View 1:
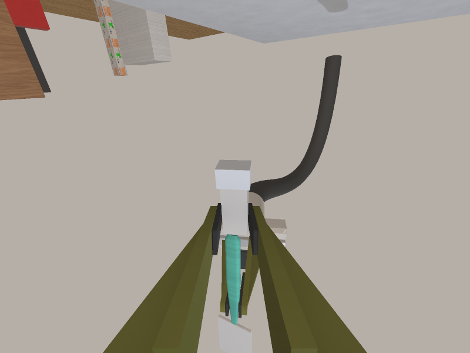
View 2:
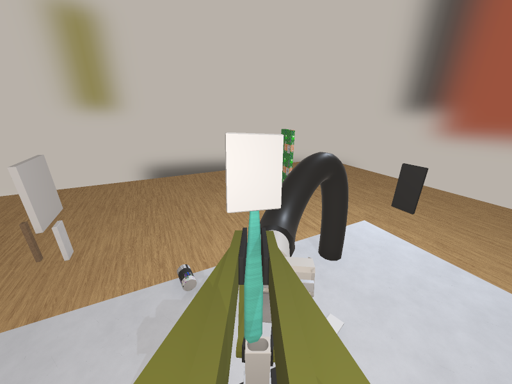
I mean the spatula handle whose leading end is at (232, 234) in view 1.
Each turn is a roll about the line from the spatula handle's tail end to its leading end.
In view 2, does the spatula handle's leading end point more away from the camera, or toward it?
away

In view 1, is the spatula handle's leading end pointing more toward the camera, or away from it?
toward

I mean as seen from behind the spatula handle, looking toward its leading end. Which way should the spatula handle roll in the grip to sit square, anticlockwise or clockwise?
clockwise
